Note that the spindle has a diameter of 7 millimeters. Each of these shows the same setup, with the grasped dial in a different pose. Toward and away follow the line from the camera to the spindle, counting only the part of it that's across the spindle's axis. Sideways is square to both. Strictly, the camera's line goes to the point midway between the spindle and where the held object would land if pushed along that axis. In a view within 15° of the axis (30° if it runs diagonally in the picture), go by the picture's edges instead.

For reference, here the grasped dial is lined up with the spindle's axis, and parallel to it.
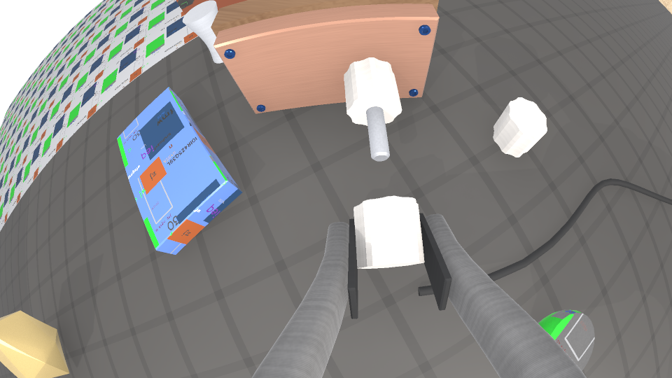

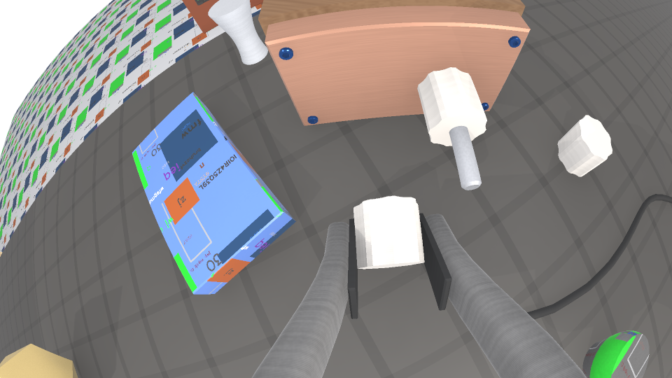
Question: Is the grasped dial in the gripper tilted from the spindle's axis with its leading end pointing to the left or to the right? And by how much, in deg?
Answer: 0 degrees

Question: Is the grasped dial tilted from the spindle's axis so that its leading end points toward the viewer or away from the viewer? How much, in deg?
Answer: 0 degrees
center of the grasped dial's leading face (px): (385, 205)

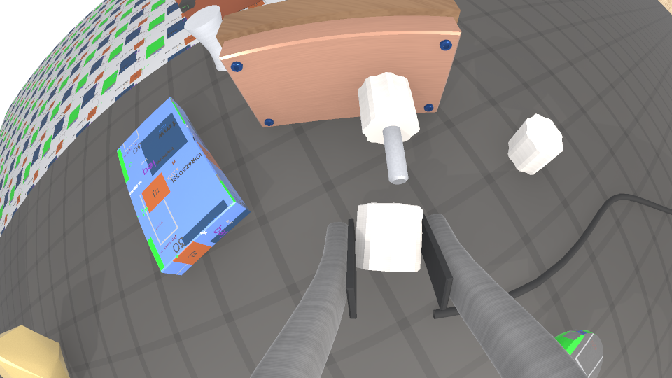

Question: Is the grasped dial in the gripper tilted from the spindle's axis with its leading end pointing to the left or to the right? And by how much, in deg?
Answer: right, 9 degrees

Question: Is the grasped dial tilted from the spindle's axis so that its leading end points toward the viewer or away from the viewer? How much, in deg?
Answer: toward, 7 degrees
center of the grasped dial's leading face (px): (390, 207)

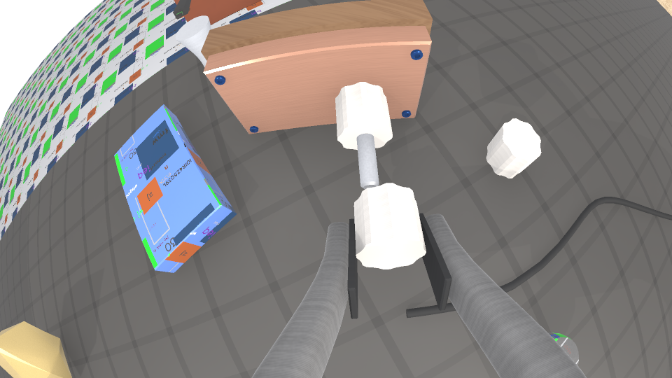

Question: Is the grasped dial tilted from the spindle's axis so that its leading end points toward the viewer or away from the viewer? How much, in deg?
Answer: away, 21 degrees
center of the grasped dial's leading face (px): (385, 203)

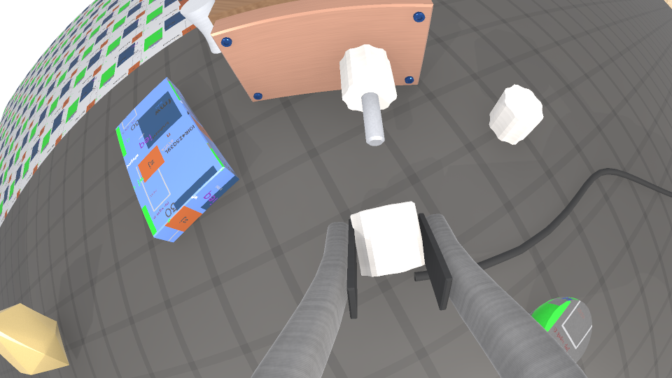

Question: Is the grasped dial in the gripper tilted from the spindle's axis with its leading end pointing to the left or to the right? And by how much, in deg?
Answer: left, 6 degrees

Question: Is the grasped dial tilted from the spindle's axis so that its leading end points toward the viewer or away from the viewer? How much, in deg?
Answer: toward, 9 degrees
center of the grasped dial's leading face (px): (382, 208)

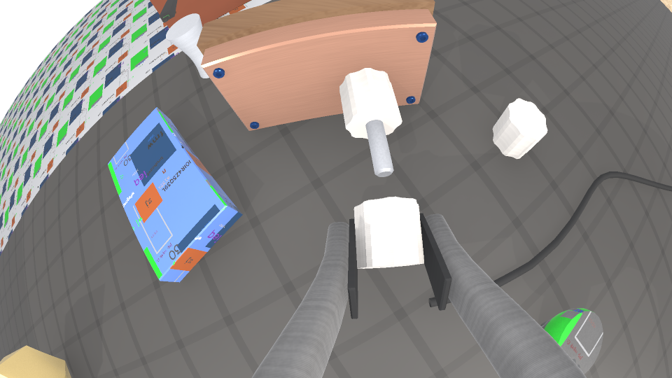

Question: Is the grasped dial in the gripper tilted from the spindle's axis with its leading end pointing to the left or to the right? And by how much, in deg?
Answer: right, 5 degrees
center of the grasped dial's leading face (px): (386, 206)

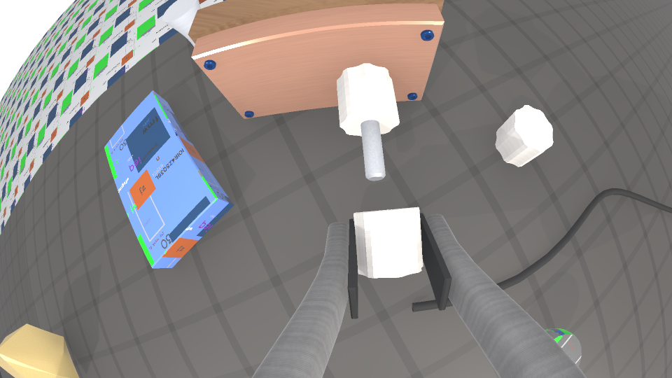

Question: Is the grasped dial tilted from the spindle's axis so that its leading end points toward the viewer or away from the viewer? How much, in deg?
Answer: toward, 9 degrees
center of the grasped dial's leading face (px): (386, 209)

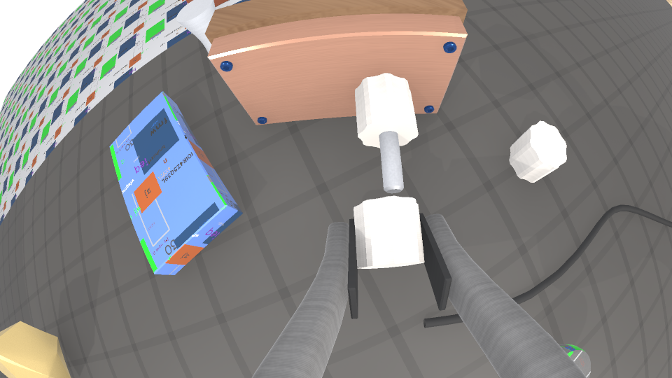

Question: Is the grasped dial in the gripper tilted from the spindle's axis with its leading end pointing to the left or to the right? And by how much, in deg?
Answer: left, 2 degrees

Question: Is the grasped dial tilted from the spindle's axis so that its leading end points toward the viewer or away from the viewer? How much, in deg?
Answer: away, 3 degrees
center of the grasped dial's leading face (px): (386, 205)
